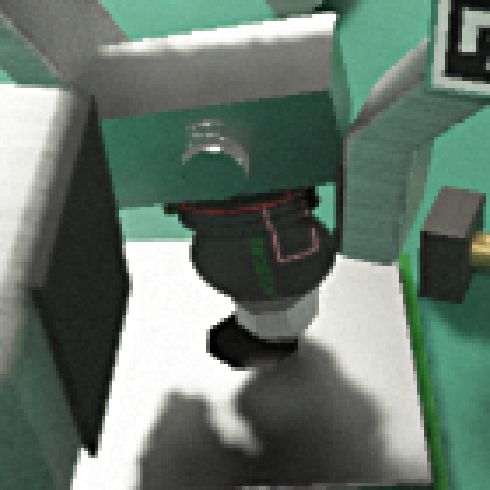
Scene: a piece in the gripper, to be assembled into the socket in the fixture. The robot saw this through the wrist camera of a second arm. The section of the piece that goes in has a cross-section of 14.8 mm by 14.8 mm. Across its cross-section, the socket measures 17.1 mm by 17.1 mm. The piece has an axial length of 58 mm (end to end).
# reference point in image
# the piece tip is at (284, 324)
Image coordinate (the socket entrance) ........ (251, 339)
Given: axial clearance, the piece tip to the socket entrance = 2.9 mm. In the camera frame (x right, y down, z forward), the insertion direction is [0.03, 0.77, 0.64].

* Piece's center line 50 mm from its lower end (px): (218, 108)
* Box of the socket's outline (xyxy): [205, 309, 297, 370]
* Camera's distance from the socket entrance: 22.8 cm
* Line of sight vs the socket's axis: 50°
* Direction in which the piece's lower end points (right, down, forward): [0.19, 0.67, 0.71]
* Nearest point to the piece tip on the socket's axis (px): (250, 327)
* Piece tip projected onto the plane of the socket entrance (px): (285, 336)

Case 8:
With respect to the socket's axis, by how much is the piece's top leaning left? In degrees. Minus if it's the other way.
10

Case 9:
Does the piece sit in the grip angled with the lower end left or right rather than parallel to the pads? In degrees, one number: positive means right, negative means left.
9

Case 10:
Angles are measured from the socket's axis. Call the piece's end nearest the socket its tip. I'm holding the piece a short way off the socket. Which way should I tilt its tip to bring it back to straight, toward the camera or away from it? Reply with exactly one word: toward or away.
toward

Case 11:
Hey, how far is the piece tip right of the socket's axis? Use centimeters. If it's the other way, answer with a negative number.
0.6

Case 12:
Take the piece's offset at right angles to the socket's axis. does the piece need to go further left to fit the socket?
yes

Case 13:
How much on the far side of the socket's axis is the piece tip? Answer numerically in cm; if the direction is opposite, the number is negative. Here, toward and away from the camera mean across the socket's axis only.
0.0
